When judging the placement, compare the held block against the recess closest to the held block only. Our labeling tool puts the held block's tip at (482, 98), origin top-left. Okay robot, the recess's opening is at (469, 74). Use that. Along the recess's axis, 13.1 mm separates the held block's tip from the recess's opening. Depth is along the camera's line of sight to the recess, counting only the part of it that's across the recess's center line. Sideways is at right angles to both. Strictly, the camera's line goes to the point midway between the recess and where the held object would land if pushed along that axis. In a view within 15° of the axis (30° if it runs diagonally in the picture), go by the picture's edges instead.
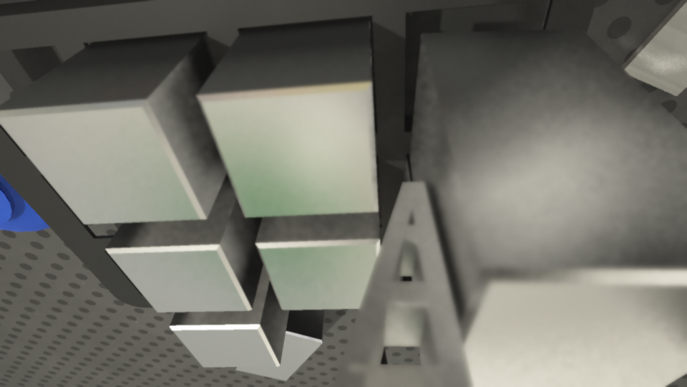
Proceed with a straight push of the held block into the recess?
Not yet. Turn the held block 3° counterclockwise, as seen from its tail end. Then push it straight in.

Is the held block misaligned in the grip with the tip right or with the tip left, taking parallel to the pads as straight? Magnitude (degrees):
1° right

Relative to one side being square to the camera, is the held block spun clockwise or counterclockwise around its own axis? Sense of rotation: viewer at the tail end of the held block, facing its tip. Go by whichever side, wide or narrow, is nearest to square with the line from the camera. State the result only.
clockwise
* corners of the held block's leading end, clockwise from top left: (425, 36), (572, 31), (528, 147), (413, 148)
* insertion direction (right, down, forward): [0.04, -0.67, 0.74]
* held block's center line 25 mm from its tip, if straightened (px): (513, 161)
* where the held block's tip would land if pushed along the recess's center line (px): (470, 74)
